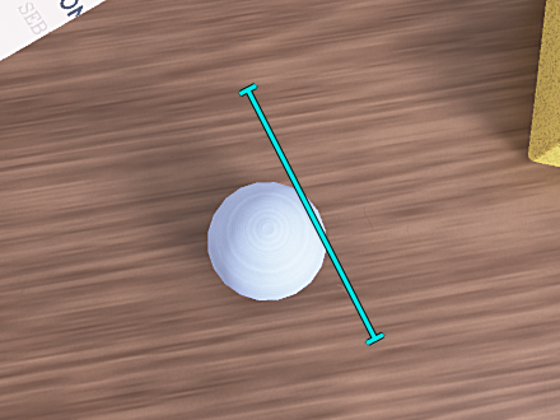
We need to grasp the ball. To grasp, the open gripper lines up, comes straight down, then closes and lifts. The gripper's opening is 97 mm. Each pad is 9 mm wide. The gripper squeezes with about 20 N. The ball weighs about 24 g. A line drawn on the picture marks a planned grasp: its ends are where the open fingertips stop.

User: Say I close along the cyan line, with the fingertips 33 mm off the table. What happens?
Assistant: It slips out as the fingers close.
